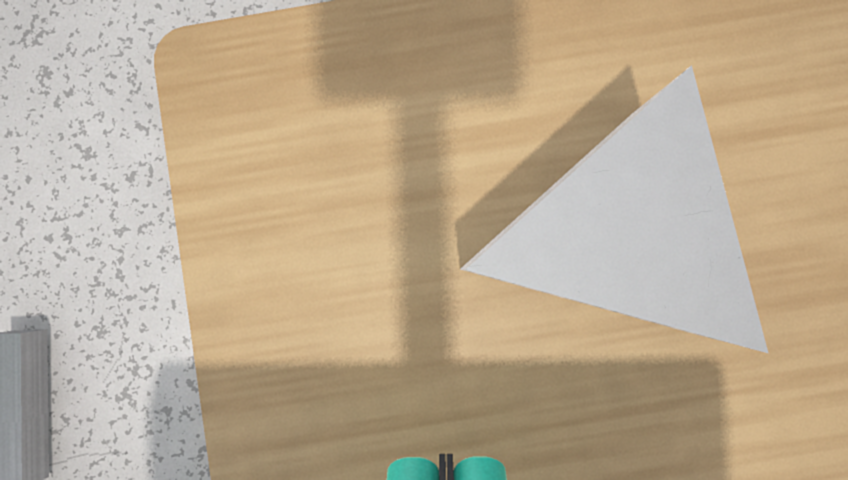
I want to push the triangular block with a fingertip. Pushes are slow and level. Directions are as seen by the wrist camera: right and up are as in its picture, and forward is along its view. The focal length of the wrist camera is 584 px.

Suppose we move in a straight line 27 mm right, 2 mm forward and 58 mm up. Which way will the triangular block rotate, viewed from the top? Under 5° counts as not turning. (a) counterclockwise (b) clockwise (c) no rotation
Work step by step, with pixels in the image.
The push goes from (446, 467) to (561, 211).
In the image, it goes mostly up.
The center of mass is at (613, 233). Projected to the push's height, it's at (634, 229).
The push's line passes left of the center of mass.
Pushing up, left of the center of mass, turns it clockwise.
Answer: b

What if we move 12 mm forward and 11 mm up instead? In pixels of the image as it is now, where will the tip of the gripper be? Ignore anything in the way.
(444, 405)
